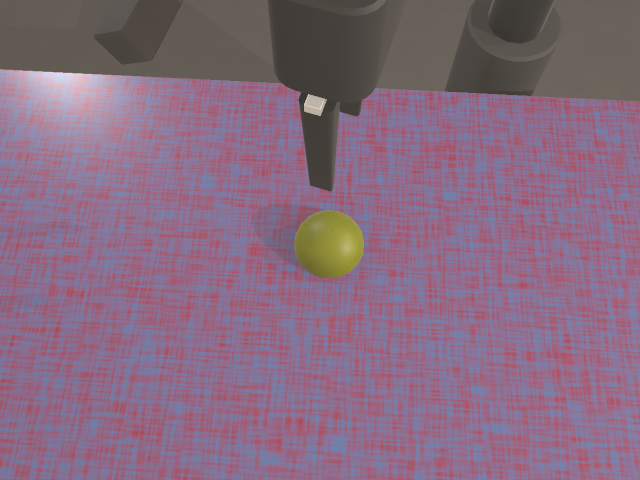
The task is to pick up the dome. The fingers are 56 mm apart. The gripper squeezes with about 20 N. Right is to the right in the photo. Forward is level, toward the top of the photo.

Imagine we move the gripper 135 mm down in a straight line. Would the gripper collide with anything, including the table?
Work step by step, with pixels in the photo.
Path of the gripper's tip: (335, 147) to (331, 230)
Height above the table: 128 mm to -7 mm
After 102 mm, a finger hits the dome at (325, 245).
Answer: Yes.
